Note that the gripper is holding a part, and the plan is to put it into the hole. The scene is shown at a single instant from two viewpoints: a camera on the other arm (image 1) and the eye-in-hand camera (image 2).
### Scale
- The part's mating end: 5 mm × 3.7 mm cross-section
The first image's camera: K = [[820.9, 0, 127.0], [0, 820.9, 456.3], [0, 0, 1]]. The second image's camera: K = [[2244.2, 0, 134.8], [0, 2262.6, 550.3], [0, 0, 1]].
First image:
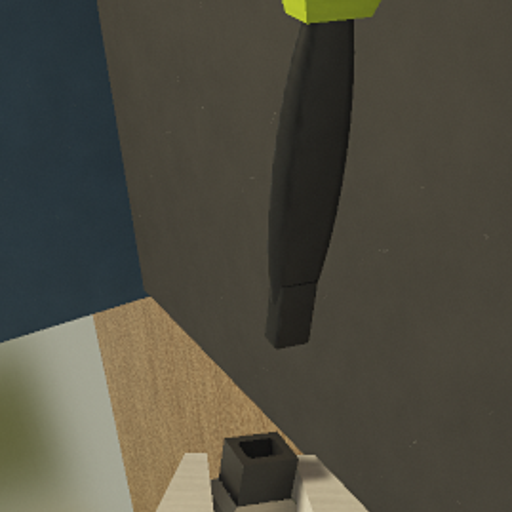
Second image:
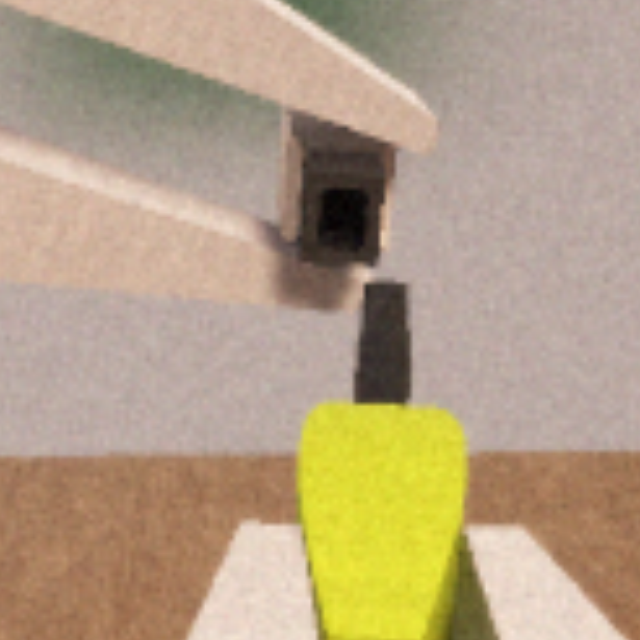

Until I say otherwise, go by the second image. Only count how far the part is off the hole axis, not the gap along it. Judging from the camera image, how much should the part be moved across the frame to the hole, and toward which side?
2 mm toward the left
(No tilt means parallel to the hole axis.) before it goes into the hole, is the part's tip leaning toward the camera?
no
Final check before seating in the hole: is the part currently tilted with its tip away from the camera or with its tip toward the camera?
It is tilted with its tip 6.2° away from the camera.
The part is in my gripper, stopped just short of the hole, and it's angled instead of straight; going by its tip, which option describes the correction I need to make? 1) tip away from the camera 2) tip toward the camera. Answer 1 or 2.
2
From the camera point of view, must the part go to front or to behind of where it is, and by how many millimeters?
To front, 3 mm
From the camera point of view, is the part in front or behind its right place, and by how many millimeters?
Behind, 3 mm
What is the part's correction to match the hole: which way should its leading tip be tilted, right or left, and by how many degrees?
Left, 3.3 degrees
